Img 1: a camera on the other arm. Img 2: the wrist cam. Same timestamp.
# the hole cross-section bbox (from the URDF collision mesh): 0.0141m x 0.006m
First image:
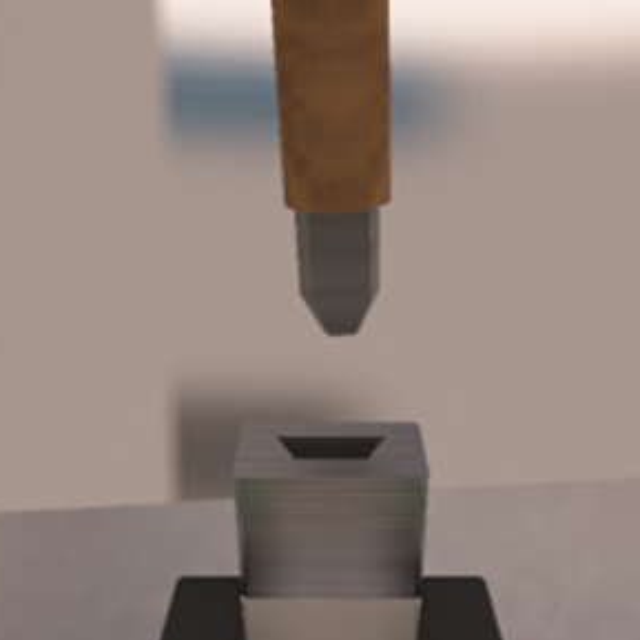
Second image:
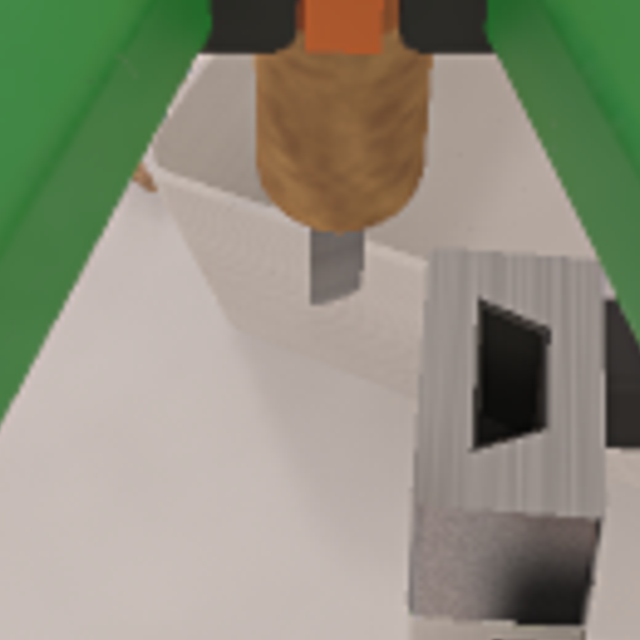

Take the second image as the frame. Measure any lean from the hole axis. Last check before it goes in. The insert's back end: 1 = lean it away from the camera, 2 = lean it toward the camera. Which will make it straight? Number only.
1

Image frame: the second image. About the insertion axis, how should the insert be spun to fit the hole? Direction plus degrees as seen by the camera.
CW 3°

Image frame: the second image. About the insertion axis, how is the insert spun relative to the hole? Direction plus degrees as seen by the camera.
CCW 3°

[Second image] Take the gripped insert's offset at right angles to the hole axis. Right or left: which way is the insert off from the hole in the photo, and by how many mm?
Left, 17 mm

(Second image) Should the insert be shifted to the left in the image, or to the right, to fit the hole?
It should be shifted to the right.

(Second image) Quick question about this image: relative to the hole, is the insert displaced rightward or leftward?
It's displaced leftward.

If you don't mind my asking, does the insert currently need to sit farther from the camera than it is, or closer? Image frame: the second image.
closer
